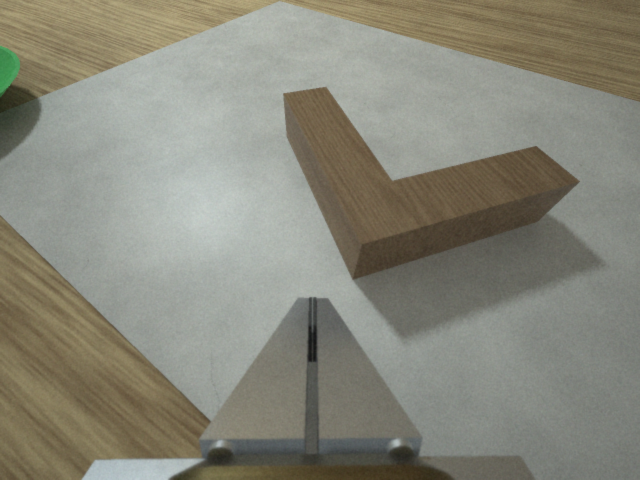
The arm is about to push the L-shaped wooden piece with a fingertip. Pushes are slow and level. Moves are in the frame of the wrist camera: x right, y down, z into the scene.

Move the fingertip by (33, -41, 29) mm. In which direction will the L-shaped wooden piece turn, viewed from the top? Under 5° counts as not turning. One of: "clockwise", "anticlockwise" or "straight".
anticlockwise

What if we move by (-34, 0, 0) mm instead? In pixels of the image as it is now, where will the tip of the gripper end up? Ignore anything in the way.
(235, 313)
